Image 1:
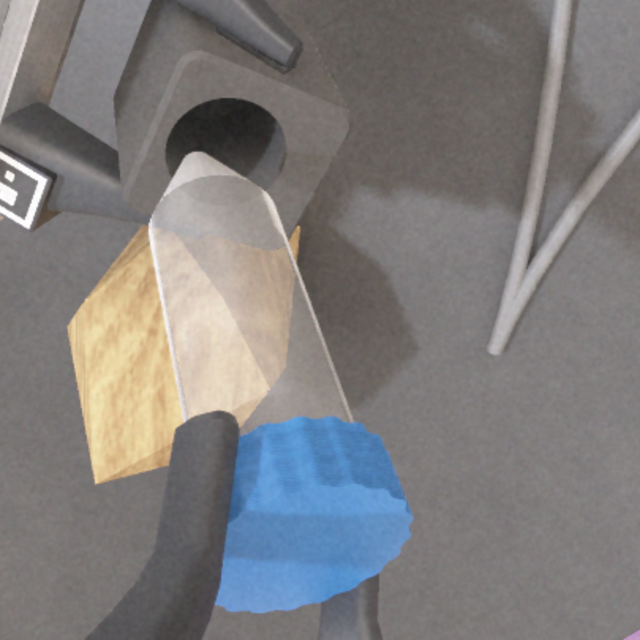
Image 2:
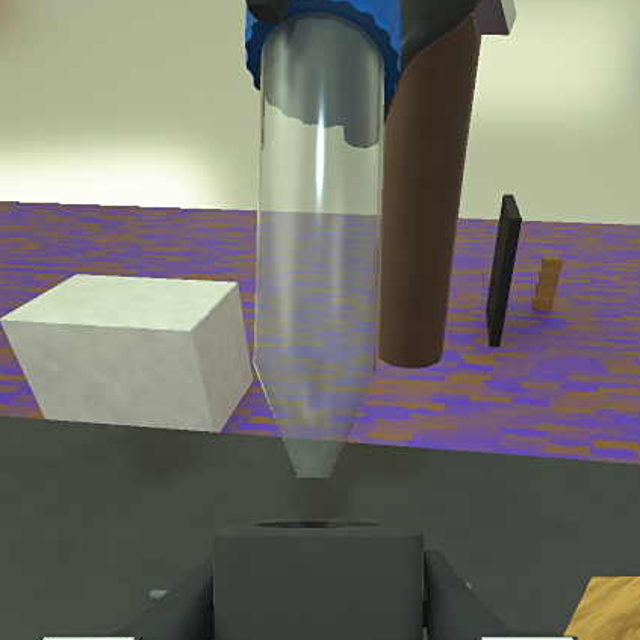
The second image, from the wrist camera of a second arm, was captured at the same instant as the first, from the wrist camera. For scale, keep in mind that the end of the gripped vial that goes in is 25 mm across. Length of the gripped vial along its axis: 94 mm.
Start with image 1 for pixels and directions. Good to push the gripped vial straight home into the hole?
Not yet. Swing the gripped vial's rear end 3 deg nearer to the camera, pivoting on its leading end. Move the gripped vial 6.8 mm to the right and 5.1 mm further from the camera. Then slide it straight in.
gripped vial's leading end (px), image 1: [197, 164]
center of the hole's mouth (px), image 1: [227, 154]
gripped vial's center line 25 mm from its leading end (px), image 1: [217, 237]
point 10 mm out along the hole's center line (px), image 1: [233, 177]
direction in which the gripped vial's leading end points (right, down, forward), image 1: [-0.28, -0.69, 0.66]
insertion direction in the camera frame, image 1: [-0.25, -0.67, 0.70]
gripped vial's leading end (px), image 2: [313, 478]
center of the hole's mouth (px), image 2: [318, 524]
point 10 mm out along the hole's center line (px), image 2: [318, 479]
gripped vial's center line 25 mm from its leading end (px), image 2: [316, 356]
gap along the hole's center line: 9.9 mm
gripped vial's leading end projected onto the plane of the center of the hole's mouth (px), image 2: [313, 526]
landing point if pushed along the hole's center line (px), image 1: [191, 140]

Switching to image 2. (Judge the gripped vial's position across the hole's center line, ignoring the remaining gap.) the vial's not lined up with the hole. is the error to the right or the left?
to the left

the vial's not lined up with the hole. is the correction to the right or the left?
to the right
